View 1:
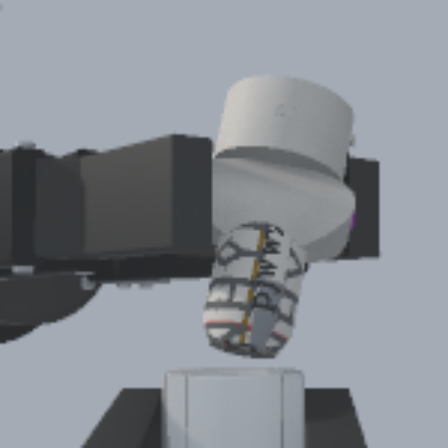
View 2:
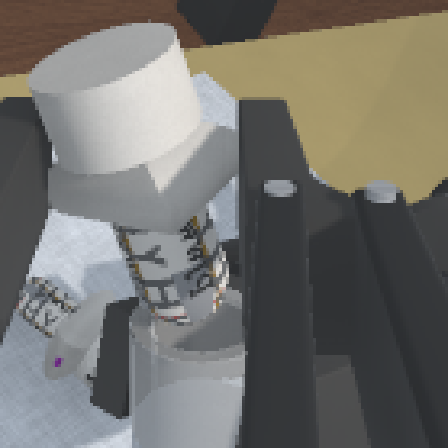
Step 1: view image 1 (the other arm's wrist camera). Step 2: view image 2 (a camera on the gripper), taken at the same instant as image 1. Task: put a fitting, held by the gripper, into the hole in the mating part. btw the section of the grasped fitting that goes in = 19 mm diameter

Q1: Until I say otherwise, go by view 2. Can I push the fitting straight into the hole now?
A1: Not yet. Tilt the fitting's tail end 17° to the right and 5° further from the camera, pivoting on its leading end. Shift the fitting 2.1 mm to the right. Then guide it straight in.
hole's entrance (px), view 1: (234, 371)
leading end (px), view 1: (242, 349)
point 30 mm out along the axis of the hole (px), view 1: (234, 225)
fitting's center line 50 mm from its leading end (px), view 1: (286, 132)
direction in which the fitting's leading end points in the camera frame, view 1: [-0.18, 0.94, -0.29]
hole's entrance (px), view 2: (200, 320)
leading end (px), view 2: (190, 301)
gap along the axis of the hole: 4.4 mm
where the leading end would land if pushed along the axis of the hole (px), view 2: (190, 321)
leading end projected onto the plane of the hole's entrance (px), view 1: (242, 371)
